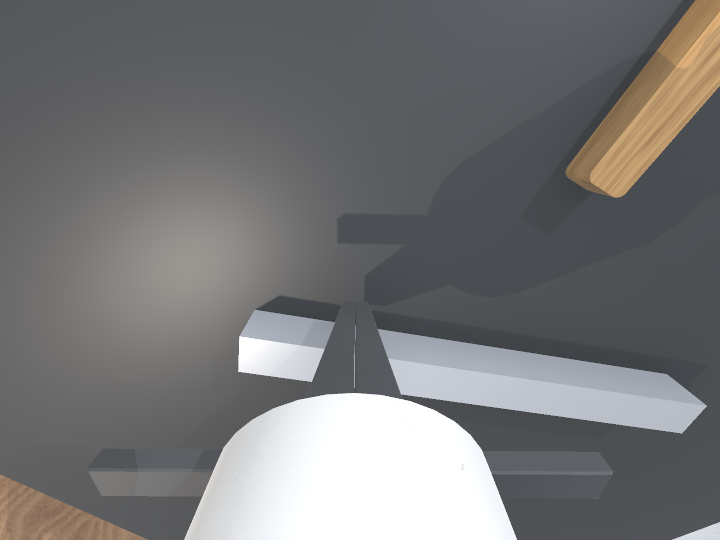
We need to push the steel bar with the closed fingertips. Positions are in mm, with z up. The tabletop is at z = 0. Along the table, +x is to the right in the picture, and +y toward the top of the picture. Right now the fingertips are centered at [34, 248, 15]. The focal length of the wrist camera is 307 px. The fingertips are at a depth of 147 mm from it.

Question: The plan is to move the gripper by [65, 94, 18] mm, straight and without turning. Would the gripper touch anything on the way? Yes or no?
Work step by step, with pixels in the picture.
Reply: Path of the gripper's tip: [355, 316] to [568, 82]
Height above the table: 15 mm to 32 mm
Nothing is in the way.
Answer: No

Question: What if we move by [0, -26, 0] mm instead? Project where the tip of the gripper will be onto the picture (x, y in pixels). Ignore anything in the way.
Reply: [355, 359]
